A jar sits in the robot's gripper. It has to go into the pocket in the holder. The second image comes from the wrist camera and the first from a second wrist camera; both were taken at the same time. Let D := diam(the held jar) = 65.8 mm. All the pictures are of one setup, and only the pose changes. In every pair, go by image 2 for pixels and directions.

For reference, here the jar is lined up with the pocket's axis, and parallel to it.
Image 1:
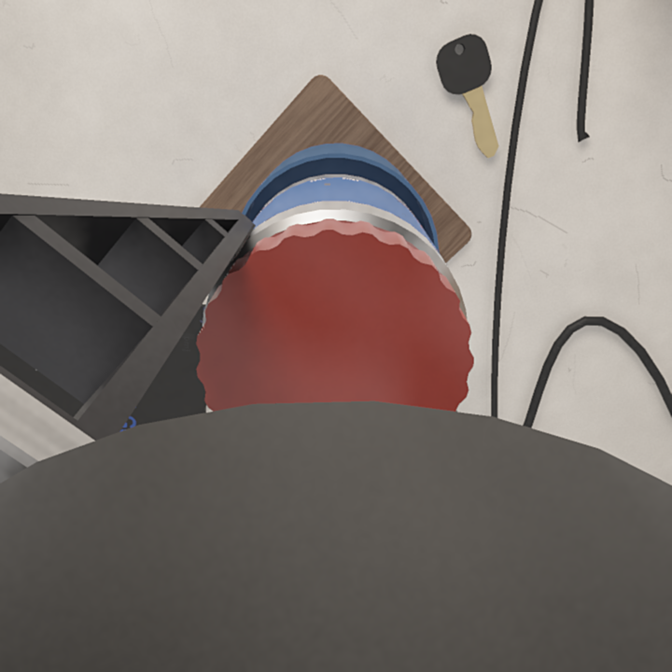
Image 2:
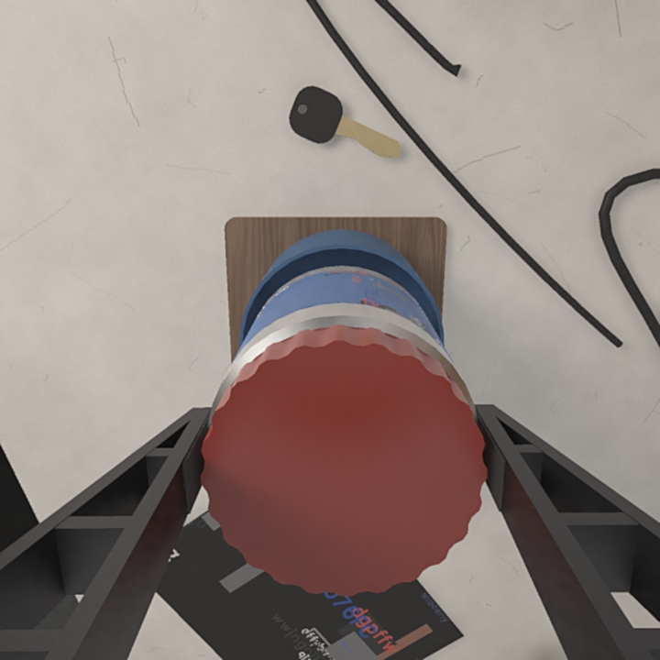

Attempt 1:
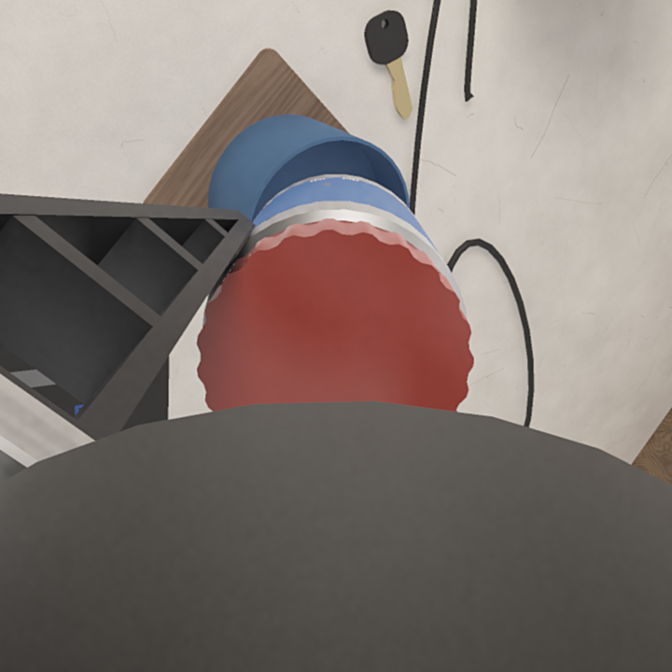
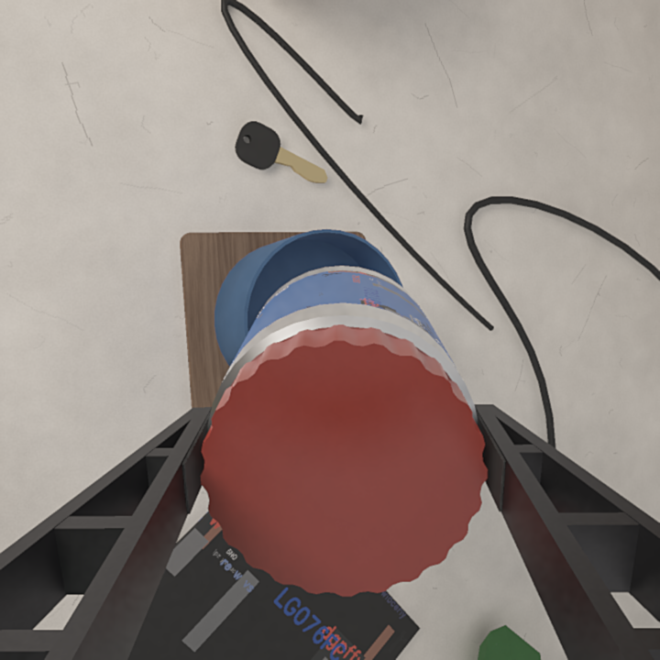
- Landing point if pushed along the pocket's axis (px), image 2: (302, 350)
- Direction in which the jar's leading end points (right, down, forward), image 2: [0.02, -0.28, 0.96]

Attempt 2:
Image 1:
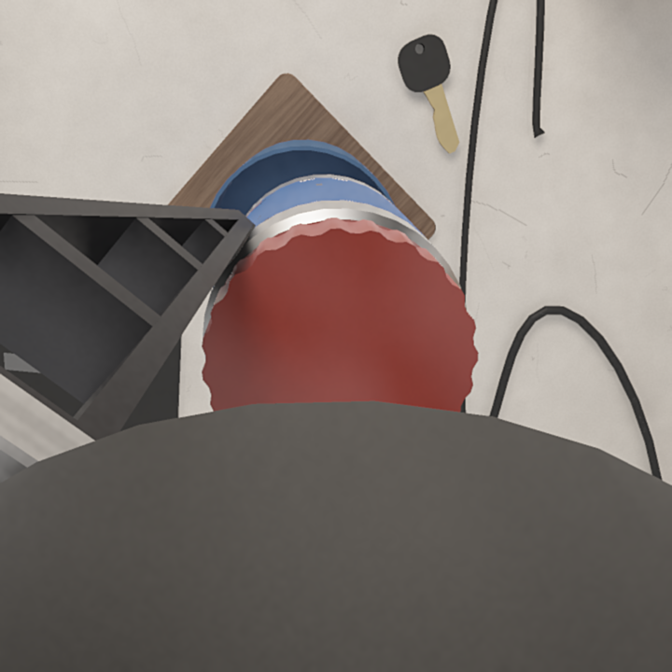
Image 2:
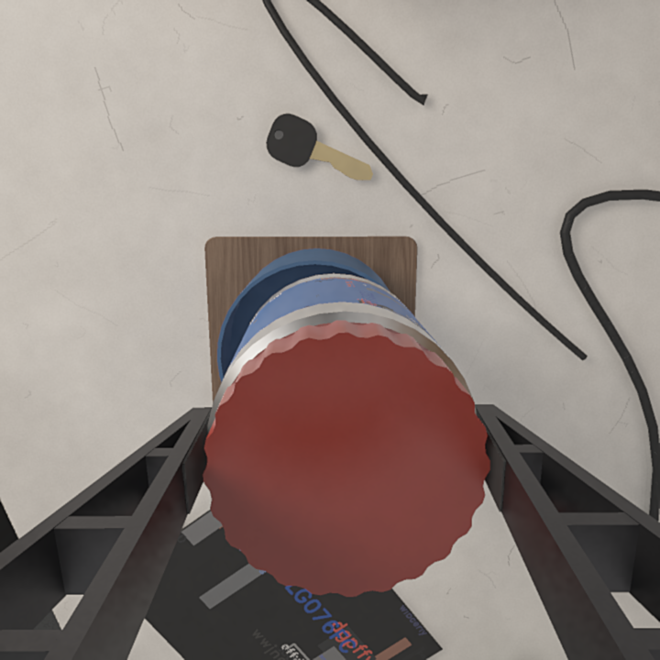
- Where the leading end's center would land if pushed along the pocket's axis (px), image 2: (332, 350)
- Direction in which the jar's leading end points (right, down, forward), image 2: [-0.03, -0.23, 0.97]
